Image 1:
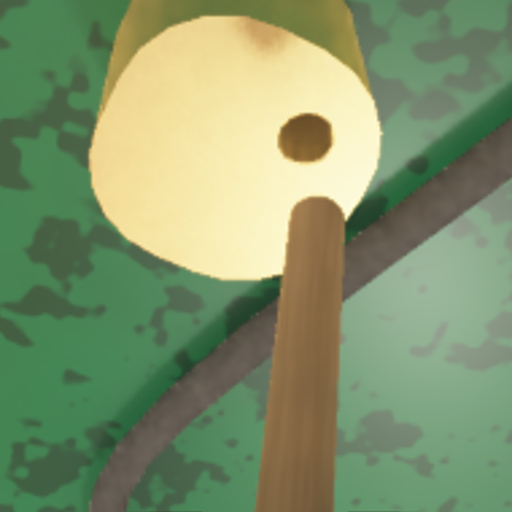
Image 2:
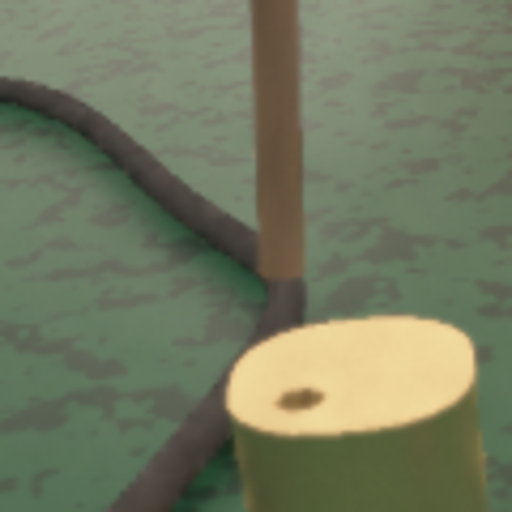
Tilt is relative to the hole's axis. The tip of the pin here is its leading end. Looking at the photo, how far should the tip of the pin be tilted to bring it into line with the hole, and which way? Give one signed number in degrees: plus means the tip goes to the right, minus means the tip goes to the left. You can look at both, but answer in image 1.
-6°
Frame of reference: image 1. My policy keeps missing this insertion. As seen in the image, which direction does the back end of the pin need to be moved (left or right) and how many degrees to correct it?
Right, 6 degrees
